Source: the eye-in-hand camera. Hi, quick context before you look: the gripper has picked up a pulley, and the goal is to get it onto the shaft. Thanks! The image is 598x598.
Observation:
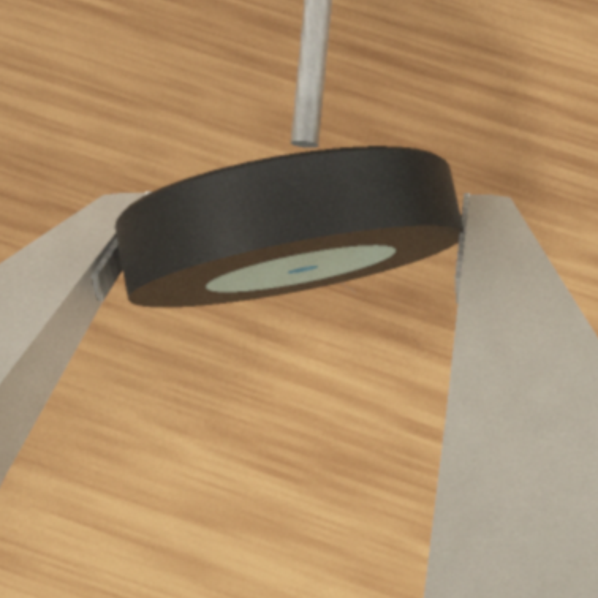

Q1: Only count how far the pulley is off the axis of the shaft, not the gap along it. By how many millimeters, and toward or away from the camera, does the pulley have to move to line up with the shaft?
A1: 2.2 mm toward the camera.
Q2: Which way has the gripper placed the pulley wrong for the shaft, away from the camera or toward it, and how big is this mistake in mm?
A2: Away from the camera, 2.2 mm.
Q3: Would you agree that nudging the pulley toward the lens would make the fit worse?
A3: No
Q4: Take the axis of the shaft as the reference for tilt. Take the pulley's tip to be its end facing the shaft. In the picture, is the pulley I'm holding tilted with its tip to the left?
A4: Yes
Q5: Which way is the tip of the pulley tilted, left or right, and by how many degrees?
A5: Left, 16 degrees
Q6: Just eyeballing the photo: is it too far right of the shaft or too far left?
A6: It's too far left.
